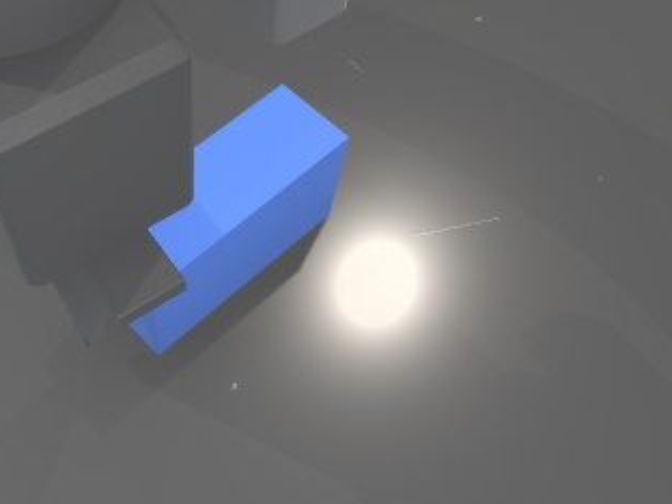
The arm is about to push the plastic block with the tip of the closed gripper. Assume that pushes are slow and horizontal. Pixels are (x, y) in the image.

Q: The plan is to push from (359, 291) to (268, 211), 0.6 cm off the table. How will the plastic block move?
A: It slides, and turns counterclockwise by about 30° (seen from above).
